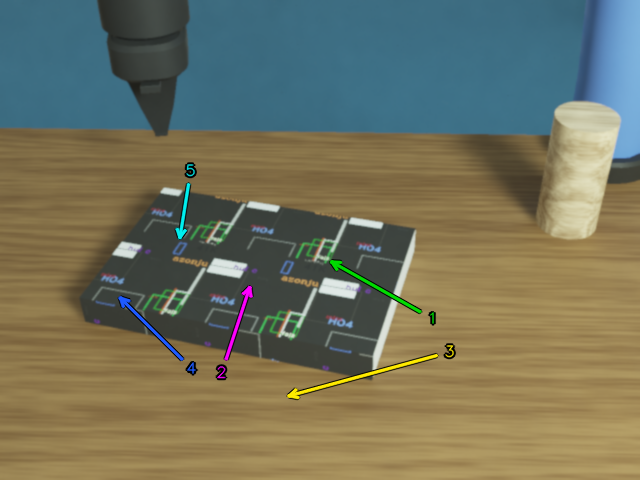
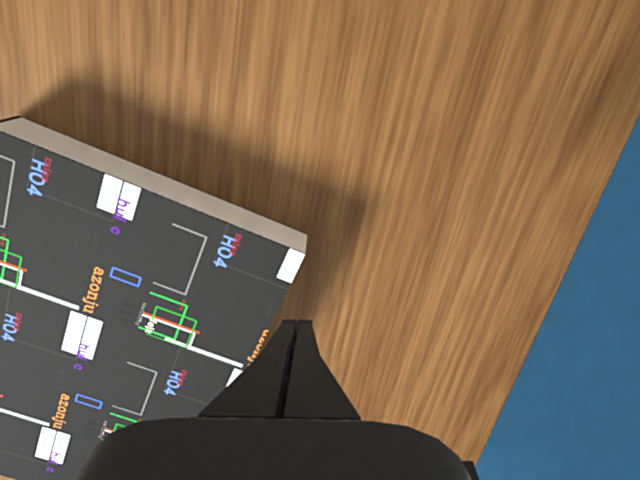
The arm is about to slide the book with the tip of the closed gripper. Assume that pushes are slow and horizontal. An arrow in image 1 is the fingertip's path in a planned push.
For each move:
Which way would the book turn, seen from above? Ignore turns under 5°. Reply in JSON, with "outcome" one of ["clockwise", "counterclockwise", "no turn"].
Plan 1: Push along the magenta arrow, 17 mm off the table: {"outcome": "no turn"}
